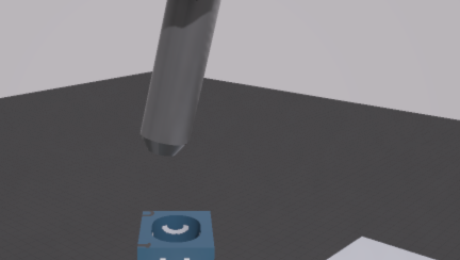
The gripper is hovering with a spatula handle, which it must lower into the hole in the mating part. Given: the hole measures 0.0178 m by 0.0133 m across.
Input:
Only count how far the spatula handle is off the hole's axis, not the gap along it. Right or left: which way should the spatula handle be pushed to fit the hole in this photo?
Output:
It should be pushed to the right.

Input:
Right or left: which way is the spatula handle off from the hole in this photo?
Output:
It's off to the left.

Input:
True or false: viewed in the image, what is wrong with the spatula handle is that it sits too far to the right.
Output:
False

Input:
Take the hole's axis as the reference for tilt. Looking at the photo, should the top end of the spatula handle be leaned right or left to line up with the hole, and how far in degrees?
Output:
Left, 12°

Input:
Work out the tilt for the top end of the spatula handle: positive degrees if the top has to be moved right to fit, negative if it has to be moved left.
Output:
-12°
